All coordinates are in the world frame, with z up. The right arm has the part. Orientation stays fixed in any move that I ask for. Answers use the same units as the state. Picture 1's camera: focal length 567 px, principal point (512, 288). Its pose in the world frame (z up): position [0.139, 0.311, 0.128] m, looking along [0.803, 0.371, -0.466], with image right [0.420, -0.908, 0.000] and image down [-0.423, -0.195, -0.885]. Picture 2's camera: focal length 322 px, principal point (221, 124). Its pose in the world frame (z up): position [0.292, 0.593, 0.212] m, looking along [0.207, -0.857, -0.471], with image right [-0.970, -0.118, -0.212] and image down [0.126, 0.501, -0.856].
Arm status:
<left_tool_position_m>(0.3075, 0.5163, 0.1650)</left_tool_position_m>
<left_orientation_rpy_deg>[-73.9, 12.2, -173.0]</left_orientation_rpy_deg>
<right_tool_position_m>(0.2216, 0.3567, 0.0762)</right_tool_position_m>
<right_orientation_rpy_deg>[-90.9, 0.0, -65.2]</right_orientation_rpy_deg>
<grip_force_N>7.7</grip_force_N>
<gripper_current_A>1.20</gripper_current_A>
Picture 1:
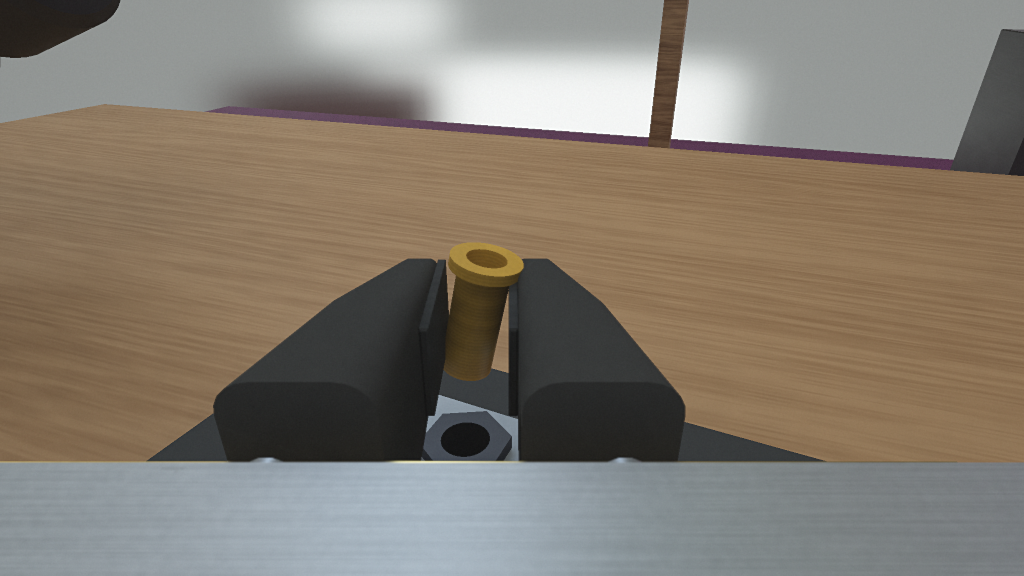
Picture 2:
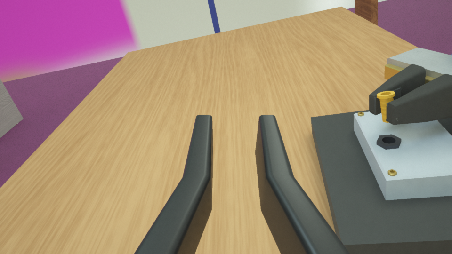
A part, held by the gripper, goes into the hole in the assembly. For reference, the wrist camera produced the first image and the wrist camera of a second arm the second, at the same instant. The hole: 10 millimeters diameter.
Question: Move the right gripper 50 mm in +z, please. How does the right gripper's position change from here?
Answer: (0.0000, 0.0000, 0.0500)
